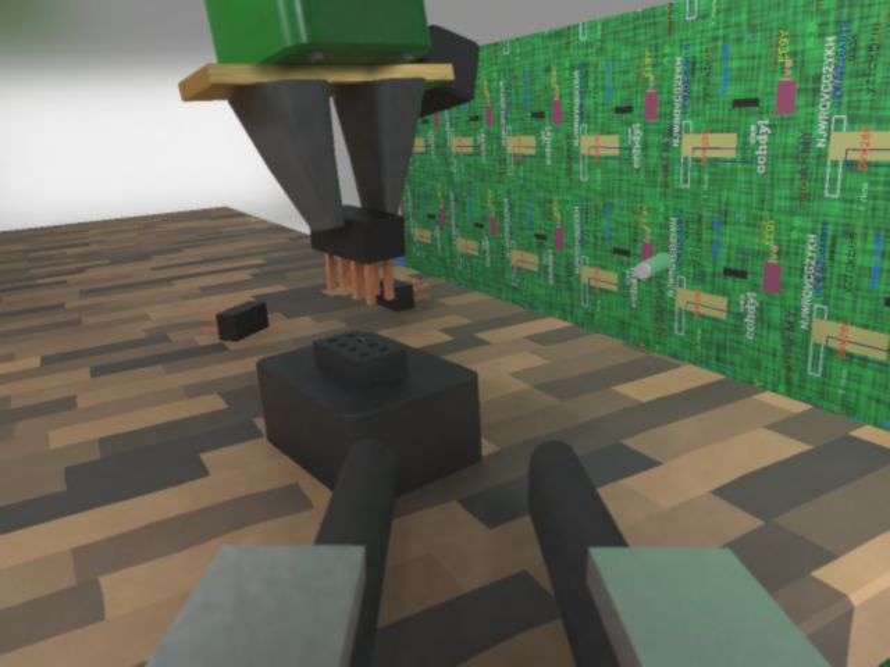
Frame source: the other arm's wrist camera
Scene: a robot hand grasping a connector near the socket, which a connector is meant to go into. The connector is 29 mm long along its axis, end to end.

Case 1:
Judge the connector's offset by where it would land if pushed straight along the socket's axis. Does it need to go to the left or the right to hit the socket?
left
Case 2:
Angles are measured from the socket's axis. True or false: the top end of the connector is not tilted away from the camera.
True
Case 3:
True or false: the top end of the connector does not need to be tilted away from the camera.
False
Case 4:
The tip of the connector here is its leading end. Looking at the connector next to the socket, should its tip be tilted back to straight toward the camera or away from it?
Its tip should be tilted back toward the camera.
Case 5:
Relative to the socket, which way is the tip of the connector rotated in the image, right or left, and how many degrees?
Left, 2 degrees
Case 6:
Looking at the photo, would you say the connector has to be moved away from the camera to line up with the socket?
Yes
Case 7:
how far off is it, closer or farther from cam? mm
closer, 4 mm
